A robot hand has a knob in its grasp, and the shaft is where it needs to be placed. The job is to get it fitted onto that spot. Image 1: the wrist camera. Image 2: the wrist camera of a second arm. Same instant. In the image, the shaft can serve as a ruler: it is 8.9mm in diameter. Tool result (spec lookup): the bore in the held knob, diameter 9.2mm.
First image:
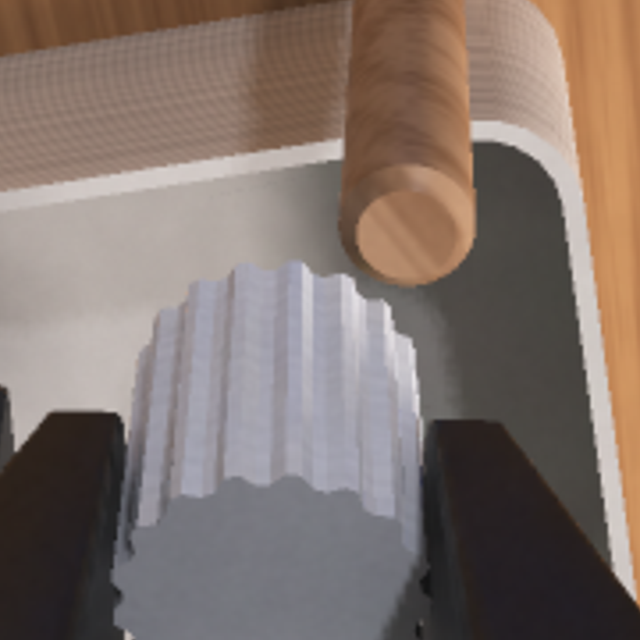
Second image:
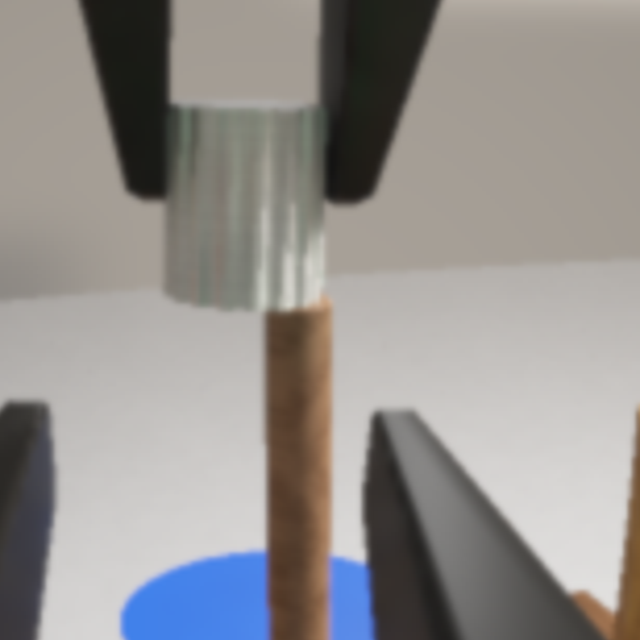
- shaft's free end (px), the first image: [406, 235]
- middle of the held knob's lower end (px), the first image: [277, 380]
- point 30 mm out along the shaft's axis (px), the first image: [404, 516]
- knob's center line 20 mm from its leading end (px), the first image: [272, 576]
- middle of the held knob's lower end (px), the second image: [241, 293]
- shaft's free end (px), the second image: [297, 294]
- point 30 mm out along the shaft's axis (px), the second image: [296, 57]
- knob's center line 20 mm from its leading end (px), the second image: [247, 123]
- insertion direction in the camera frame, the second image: [0.01, 0.95, 0.31]
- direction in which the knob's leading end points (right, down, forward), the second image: [-0.03, 0.94, 0.33]
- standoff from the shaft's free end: 2.4 mm
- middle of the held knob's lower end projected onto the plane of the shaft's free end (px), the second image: [242, 313]
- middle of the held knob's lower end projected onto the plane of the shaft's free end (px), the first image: [279, 360]
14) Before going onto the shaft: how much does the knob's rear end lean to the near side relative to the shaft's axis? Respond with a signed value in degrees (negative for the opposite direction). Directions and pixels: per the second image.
1
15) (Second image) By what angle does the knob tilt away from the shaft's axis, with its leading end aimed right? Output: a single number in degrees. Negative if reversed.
-3
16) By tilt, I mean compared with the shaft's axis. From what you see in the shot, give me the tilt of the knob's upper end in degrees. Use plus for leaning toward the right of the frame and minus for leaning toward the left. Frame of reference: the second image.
3°
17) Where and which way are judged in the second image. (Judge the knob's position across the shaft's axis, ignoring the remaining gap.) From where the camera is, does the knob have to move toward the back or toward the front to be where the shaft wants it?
back
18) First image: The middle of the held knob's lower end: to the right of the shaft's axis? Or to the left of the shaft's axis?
left
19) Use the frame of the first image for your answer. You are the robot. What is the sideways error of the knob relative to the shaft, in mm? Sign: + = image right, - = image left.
-7.9 mm
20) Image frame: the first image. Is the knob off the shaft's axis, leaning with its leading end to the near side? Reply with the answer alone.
yes
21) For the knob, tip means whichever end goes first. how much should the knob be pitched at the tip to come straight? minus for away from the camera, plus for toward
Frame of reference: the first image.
-2°
